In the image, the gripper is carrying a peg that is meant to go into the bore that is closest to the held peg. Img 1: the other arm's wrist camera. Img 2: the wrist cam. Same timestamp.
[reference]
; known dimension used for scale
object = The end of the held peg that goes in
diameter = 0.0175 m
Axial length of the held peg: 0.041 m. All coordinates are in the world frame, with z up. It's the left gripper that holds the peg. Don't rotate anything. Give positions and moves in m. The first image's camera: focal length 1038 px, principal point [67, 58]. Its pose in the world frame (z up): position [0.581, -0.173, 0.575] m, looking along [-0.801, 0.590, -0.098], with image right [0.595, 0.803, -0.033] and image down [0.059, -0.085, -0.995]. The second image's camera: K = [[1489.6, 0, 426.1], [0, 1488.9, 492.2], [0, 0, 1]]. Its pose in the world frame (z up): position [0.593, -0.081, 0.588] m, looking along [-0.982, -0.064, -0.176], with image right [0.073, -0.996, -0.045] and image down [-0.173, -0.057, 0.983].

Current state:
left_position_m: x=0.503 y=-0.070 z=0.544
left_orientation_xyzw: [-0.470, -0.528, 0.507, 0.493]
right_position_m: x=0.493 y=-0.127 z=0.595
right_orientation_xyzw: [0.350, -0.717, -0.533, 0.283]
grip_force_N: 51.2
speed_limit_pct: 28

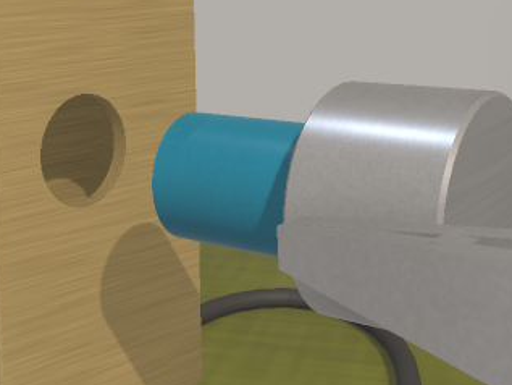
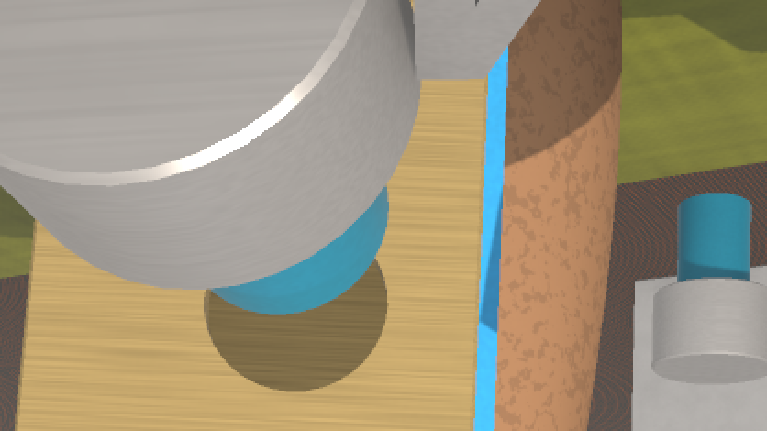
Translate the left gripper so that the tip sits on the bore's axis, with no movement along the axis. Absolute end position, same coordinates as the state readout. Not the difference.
x=0.503 y=-0.069 z=0.544
